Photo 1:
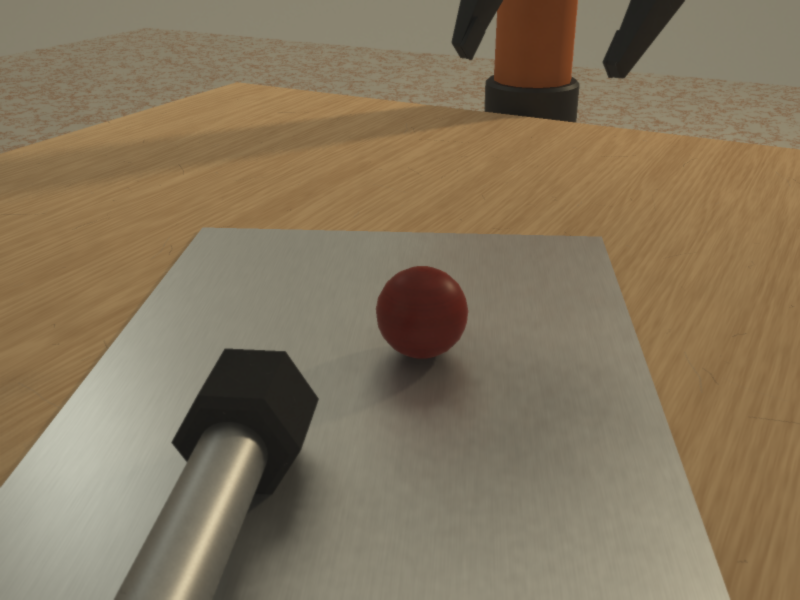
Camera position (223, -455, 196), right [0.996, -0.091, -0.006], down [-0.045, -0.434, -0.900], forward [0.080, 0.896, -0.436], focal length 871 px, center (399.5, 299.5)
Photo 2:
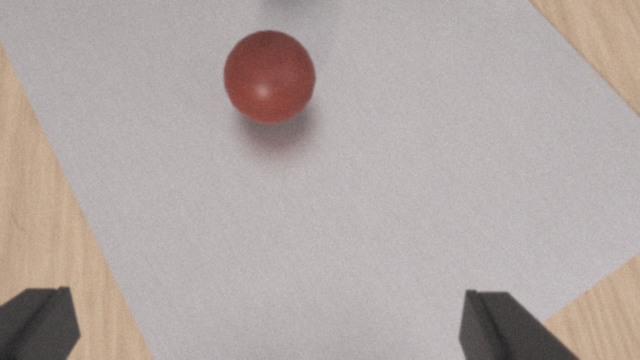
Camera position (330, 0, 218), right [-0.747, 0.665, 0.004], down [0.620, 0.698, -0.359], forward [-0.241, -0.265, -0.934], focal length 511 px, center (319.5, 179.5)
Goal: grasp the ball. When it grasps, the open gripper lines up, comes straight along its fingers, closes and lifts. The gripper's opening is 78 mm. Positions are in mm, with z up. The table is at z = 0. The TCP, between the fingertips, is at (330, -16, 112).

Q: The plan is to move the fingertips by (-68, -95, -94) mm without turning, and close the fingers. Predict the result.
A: It's held firmly, and lifts cleanly.

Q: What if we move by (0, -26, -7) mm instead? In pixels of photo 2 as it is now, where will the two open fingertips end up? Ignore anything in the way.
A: (28, 226) and (368, 229)
